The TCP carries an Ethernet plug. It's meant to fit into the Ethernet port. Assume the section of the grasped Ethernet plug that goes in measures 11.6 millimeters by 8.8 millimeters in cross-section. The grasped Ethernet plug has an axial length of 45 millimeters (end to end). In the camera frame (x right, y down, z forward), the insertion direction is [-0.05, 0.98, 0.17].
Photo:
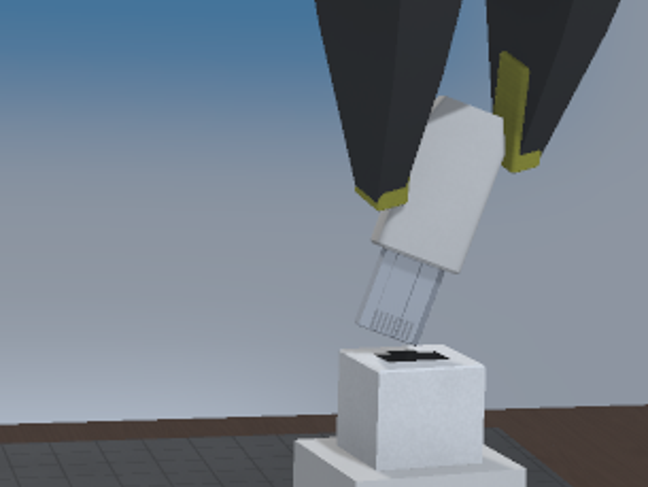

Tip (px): (385, 334)
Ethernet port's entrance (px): (411, 356)
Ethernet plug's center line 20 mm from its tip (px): (423, 233)
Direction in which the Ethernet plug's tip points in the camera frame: [-0.35, 0.94, -0.02]
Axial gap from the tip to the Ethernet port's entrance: 3.6 mm
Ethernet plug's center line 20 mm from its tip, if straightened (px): (388, 228)
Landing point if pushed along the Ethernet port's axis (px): (384, 354)

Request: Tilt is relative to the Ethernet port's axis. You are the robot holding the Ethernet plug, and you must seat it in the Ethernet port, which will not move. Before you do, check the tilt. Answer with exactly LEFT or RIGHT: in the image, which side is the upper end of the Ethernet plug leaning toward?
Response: RIGHT

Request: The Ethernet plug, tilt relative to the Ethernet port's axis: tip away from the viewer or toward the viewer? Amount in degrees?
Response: 9° toward

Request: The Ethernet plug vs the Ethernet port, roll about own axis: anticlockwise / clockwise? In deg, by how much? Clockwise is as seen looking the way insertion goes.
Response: 15° clockwise

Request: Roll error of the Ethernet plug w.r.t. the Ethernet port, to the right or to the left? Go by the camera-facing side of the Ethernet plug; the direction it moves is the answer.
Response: Left

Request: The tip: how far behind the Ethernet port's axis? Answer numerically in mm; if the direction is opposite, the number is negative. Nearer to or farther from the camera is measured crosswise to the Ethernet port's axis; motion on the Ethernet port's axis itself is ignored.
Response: +1.8
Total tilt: 21°
